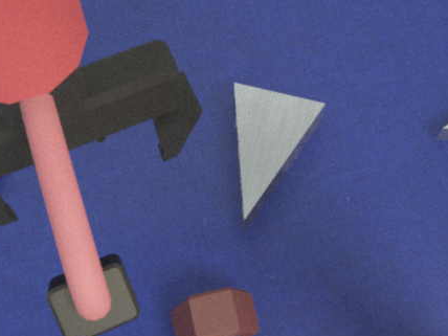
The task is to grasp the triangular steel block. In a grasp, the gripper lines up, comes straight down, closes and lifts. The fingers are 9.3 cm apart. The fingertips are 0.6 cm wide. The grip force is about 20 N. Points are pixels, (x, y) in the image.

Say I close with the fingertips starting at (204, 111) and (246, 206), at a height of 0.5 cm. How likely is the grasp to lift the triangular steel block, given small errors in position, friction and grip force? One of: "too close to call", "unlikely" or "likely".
unlikely
